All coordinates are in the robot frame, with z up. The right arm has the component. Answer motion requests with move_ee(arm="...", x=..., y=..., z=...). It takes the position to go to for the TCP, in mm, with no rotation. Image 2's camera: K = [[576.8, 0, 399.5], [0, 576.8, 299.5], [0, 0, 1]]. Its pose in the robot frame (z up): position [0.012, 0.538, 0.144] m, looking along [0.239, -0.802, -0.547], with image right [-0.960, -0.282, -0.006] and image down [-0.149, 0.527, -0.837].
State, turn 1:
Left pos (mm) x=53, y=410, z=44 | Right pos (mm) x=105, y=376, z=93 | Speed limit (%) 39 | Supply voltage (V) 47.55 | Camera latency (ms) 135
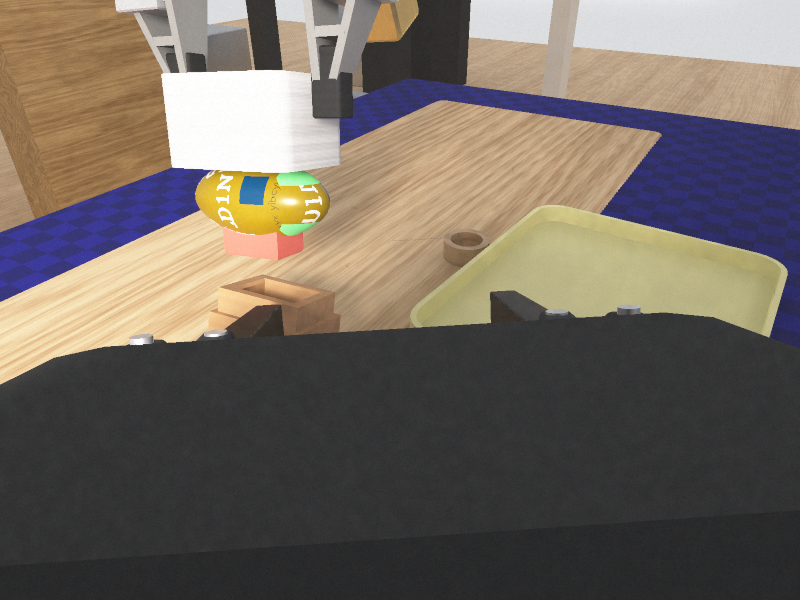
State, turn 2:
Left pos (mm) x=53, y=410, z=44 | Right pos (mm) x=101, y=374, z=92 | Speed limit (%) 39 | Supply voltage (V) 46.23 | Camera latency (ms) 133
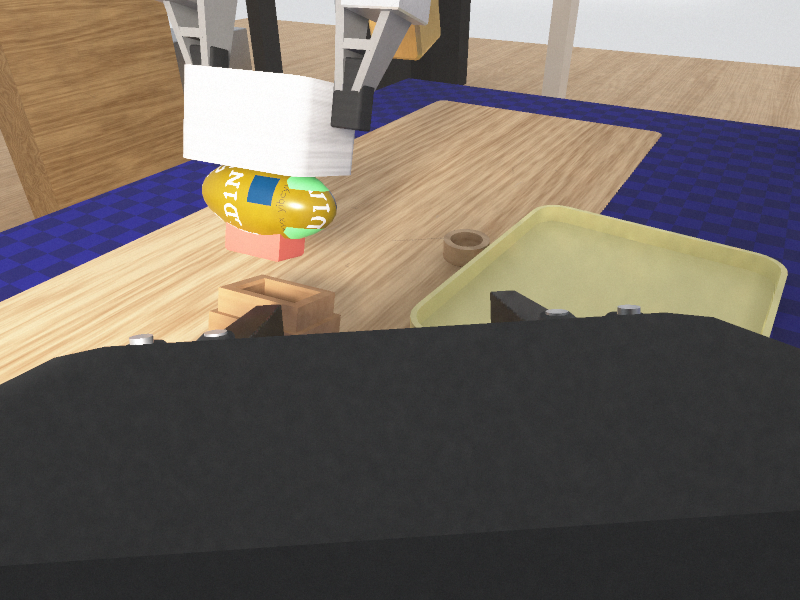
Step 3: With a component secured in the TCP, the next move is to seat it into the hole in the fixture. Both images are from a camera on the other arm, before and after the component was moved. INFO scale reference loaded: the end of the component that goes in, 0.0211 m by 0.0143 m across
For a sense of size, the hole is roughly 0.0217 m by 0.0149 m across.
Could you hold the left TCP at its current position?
move_ee(arm="left", x=53, y=410, z=44)
